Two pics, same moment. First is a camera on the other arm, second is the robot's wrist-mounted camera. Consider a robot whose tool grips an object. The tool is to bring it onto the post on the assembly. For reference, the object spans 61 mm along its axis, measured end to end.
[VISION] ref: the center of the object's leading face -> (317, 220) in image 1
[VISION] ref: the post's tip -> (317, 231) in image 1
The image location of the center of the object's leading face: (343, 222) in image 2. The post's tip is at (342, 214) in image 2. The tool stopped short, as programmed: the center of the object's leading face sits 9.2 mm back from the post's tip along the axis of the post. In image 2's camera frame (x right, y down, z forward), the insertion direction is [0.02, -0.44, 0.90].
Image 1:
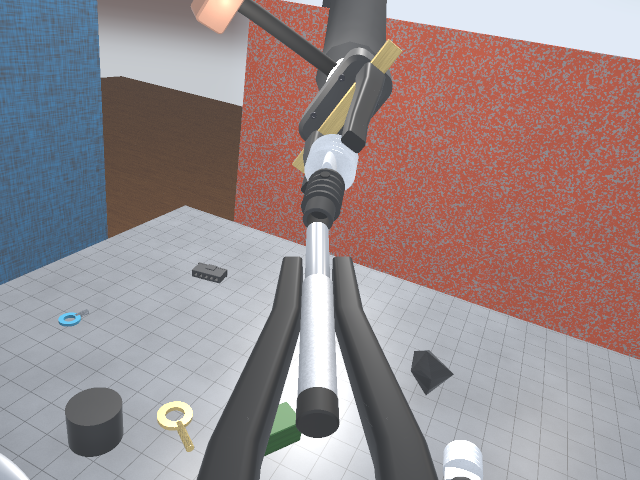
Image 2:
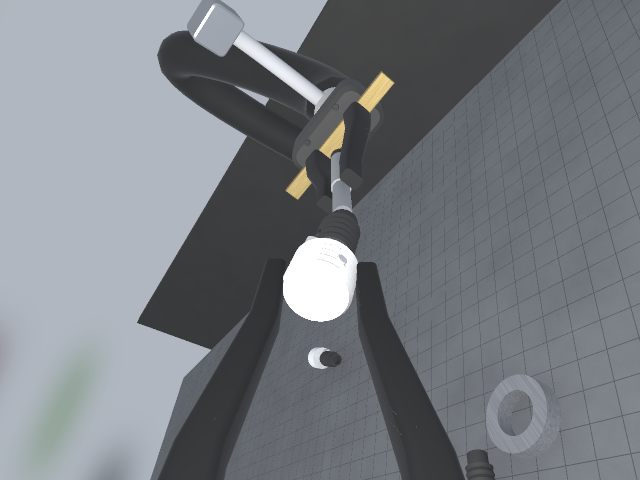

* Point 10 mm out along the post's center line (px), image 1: (317, 219)
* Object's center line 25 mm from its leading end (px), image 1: (325, 190)
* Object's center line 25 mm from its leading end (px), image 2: (333, 247)
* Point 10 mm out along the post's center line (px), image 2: (343, 223)
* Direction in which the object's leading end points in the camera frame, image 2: [0.21, -0.47, 0.86]
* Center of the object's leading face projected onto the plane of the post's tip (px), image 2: (342, 215)
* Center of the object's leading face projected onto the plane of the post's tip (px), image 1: (317, 231)

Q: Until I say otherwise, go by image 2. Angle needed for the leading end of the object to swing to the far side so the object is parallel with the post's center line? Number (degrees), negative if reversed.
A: 2

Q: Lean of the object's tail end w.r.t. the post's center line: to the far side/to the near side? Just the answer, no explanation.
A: Far side

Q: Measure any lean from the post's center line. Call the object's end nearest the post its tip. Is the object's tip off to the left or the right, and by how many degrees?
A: The right, 11°

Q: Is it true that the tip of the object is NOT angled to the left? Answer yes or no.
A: yes
